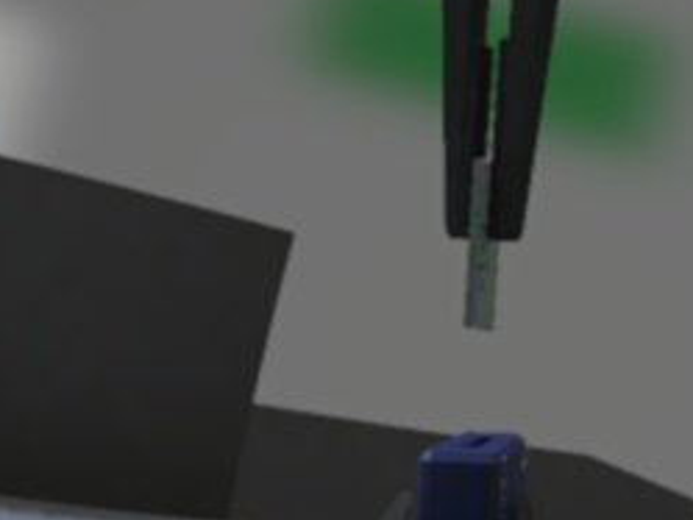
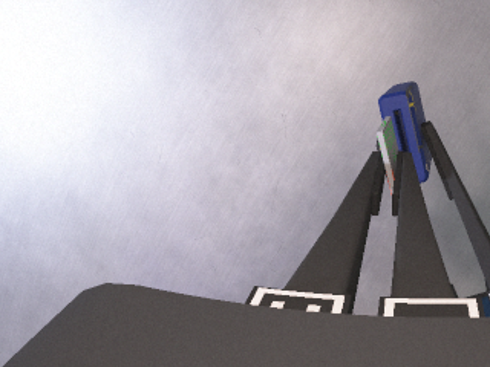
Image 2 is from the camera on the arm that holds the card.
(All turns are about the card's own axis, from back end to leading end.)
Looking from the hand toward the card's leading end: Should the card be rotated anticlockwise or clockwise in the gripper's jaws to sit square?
clockwise
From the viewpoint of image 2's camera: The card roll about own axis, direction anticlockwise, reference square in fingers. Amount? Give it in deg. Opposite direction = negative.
14
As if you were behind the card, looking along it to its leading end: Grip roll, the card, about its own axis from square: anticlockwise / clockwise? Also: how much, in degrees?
anticlockwise, 14°
